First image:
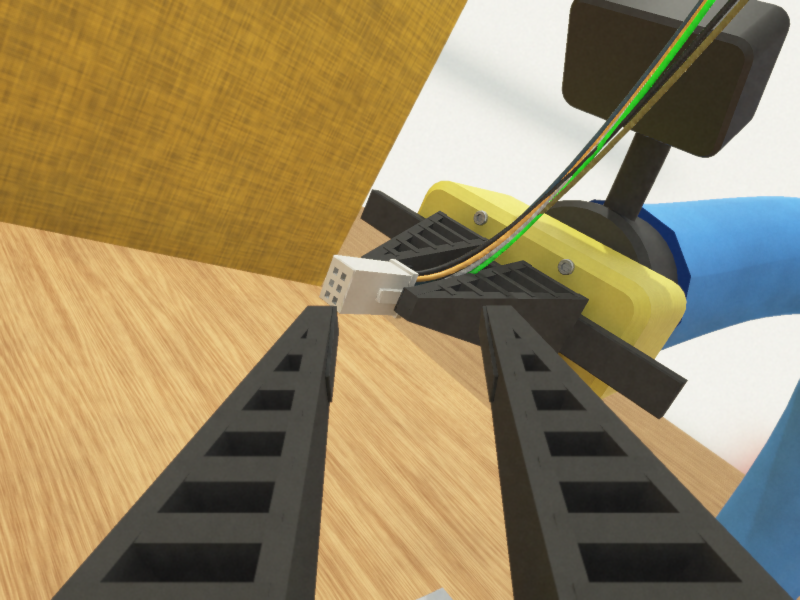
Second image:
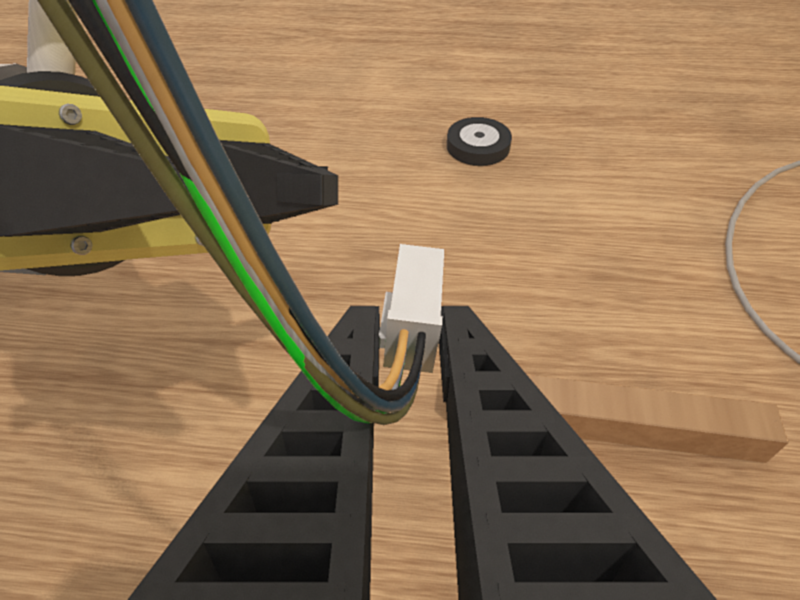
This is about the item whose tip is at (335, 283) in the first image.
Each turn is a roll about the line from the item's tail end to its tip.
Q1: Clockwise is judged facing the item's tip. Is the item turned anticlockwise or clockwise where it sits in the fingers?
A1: Anticlockwise
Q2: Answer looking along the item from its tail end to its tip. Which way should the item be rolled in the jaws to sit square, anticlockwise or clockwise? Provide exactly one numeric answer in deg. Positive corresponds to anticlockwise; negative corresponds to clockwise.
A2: 4
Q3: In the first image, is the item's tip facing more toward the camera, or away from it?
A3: Toward
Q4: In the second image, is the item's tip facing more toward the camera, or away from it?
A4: Away
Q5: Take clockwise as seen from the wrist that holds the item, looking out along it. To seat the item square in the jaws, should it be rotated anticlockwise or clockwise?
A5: Anticlockwise
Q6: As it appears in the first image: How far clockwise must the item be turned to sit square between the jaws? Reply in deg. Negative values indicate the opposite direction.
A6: 4
